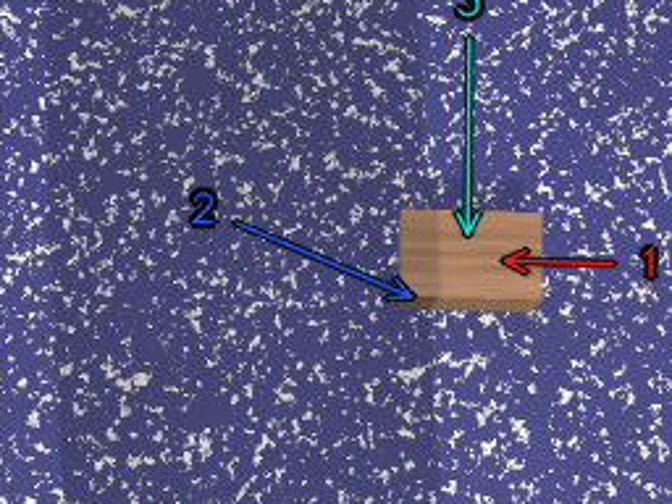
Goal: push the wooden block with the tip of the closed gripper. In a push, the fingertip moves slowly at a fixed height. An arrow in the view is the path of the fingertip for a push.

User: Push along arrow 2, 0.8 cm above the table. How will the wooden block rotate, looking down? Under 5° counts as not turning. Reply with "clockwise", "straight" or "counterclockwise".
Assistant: counterclockwise
